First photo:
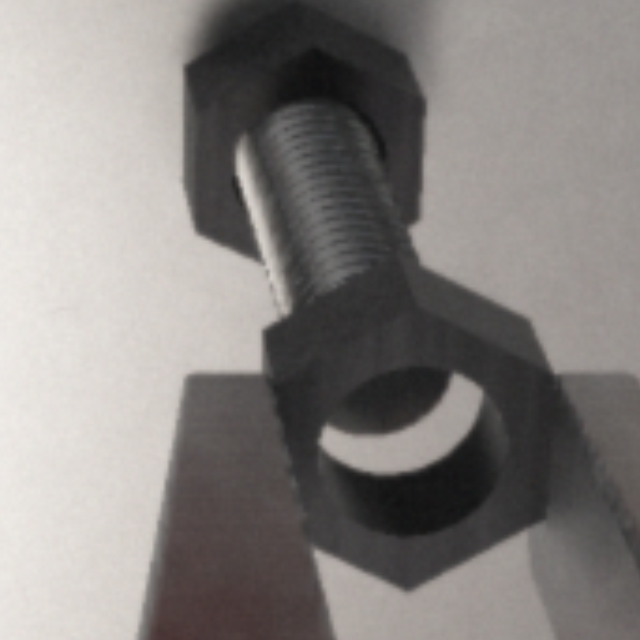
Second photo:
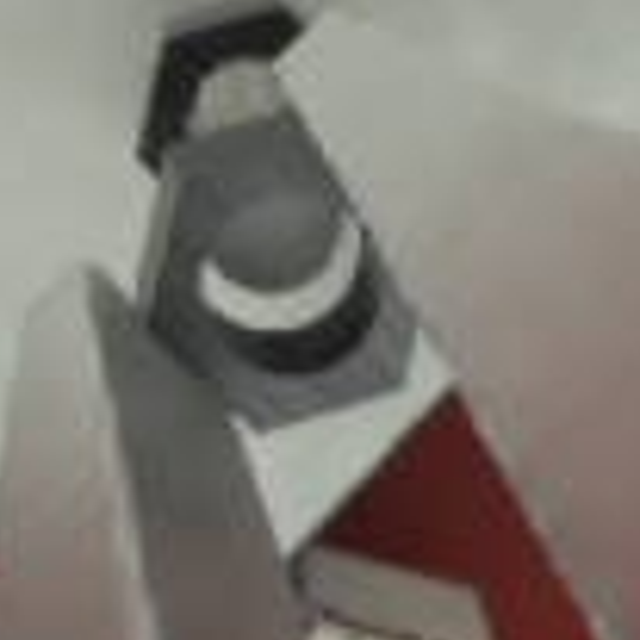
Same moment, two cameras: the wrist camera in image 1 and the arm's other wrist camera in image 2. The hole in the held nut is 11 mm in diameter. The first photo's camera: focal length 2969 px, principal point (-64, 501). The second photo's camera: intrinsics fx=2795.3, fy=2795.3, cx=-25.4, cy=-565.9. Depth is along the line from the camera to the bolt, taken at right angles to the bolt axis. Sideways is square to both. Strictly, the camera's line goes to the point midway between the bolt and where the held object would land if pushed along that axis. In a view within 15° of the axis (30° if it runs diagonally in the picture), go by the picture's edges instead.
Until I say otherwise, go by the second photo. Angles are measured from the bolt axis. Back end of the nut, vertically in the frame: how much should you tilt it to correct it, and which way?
2.5°, up
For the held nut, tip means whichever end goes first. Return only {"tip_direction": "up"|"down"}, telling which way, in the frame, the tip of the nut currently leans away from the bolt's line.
{"tip_direction": "up"}
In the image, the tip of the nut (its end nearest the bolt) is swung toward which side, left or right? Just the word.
left
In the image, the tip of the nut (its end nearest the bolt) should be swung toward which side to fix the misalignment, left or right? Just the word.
right
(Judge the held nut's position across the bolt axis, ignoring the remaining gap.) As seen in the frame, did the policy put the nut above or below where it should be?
Below
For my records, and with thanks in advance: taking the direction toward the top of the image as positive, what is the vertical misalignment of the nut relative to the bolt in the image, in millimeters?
-1 mm
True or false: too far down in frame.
True
